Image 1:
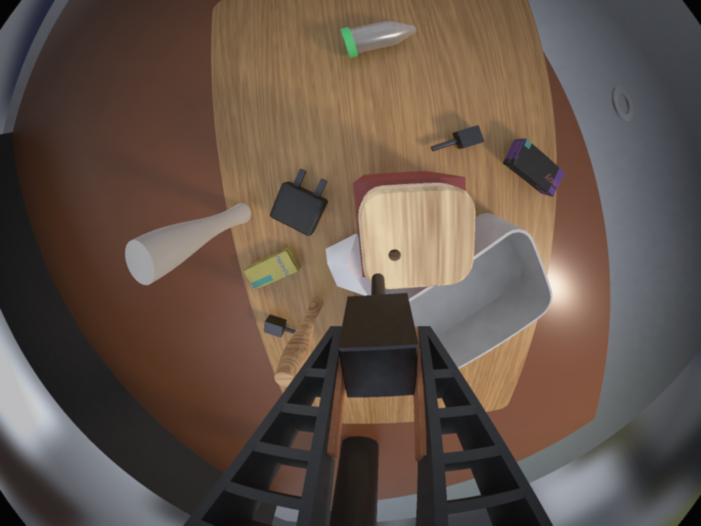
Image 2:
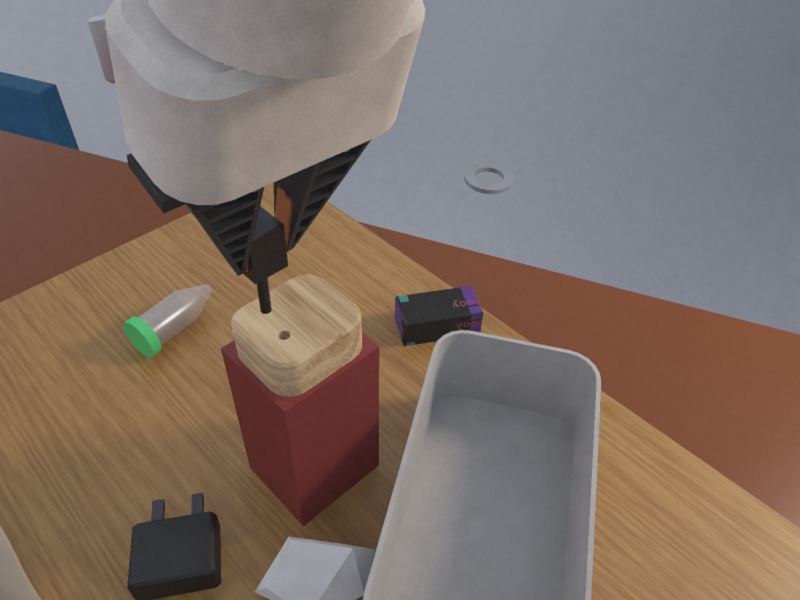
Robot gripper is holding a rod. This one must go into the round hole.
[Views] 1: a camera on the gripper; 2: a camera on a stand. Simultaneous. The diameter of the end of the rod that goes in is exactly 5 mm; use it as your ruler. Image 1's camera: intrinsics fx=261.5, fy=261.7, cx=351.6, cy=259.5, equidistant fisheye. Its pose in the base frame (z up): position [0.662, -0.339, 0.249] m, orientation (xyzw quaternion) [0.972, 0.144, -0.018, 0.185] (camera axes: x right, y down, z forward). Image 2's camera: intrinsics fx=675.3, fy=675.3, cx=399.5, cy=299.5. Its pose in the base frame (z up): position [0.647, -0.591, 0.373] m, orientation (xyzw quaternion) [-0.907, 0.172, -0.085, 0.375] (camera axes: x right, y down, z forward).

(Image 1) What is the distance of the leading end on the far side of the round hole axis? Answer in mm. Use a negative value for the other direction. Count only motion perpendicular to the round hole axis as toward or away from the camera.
0.6
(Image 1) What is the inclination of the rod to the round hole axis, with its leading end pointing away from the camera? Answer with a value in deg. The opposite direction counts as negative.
-1
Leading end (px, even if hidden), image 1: (377, 278)
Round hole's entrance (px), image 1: (394, 255)
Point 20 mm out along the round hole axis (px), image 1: (397, 272)
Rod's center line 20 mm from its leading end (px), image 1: (378, 306)
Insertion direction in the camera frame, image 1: [0.09, -0.35, 0.93]
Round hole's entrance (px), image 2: (284, 335)
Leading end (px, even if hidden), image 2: (266, 310)
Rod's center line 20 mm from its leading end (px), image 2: (261, 277)
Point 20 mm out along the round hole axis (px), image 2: (279, 305)
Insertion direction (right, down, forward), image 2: [-0.02, 0.71, 0.70]
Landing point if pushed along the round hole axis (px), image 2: (271, 344)
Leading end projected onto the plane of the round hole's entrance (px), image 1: (377, 258)
